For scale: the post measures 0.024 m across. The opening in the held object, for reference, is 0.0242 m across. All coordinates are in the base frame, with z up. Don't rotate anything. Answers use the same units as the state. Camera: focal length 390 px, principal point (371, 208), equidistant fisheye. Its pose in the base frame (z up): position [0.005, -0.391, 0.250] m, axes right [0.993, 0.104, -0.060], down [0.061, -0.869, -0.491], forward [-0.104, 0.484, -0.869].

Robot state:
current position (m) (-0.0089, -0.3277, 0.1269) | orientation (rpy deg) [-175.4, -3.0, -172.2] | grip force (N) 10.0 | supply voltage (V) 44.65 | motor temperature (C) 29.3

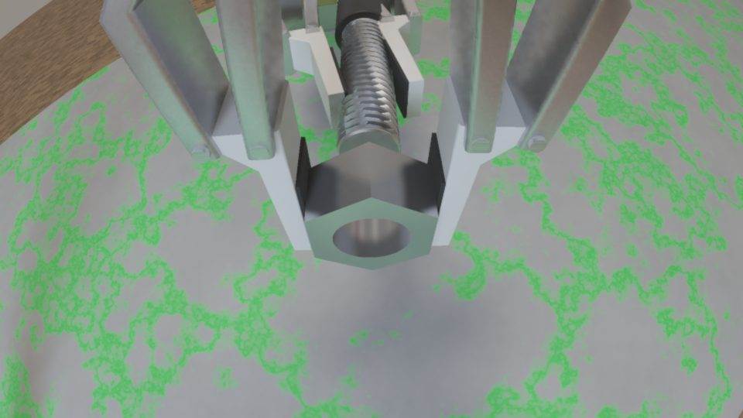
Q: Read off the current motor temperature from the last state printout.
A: 29.3 C
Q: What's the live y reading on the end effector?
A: -0.3277
